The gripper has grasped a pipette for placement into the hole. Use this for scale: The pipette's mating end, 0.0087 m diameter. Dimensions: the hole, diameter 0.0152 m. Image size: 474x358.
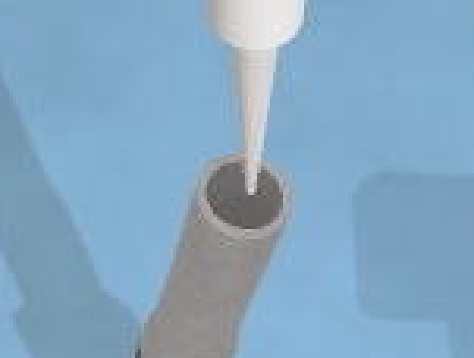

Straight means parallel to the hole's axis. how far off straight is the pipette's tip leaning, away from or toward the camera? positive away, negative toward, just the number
+4°
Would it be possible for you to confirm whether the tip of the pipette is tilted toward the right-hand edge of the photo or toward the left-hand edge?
It is tilted toward the right-hand edge.
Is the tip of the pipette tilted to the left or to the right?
The tip is tilted to the right.
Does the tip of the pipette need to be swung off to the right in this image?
No.
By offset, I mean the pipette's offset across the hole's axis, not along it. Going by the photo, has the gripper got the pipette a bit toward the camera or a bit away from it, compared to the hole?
A bit toward the camera, 2 mm.
